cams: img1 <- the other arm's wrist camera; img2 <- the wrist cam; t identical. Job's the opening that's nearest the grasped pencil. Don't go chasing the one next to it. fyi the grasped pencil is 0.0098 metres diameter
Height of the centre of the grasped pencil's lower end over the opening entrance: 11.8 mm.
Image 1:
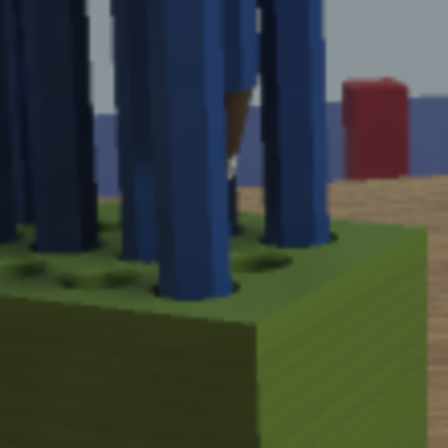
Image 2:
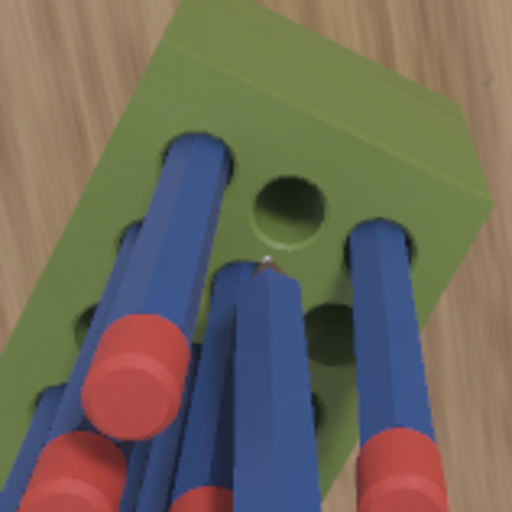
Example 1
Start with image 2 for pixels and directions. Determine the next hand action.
Swing the grasped pencil's back end 4° left, pivoting on its leading end. Shift the grasped pencil 2.5 mm right and 2.8 mm closer to the camera. Then guide it straight in.
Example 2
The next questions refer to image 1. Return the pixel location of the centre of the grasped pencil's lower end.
(228, 178)
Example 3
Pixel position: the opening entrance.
(249, 262)
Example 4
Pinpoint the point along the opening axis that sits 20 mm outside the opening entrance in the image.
(244, 124)
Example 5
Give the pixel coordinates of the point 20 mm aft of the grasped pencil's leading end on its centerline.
(222, 41)
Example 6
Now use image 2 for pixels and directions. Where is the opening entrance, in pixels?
(288, 212)
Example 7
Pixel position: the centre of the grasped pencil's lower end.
(267, 259)
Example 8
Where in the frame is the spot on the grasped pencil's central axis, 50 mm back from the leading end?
(275, 453)
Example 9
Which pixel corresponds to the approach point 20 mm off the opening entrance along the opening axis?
(284, 266)
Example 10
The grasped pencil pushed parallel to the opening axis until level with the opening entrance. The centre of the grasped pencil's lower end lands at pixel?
(271, 228)
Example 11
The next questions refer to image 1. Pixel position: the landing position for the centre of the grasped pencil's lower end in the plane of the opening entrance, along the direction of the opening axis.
(231, 258)
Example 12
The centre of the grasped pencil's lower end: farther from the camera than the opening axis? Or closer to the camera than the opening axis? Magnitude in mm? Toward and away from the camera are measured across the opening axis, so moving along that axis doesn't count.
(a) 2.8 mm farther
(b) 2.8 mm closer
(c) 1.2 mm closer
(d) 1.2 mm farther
a
